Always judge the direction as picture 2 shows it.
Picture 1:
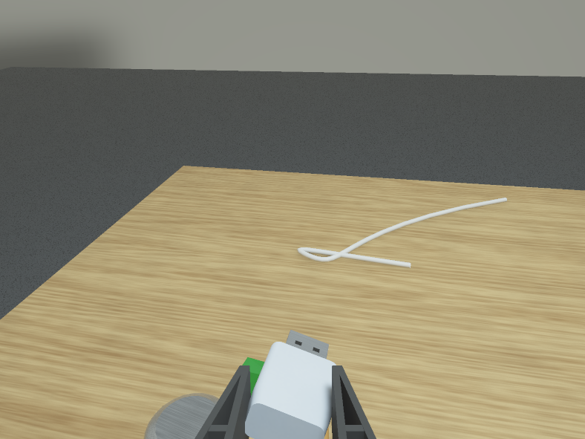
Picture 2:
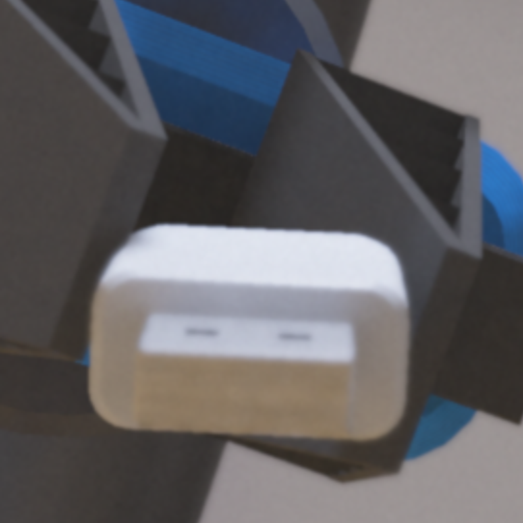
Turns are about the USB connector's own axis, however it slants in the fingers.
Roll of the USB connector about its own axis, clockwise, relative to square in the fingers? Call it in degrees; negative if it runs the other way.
-19
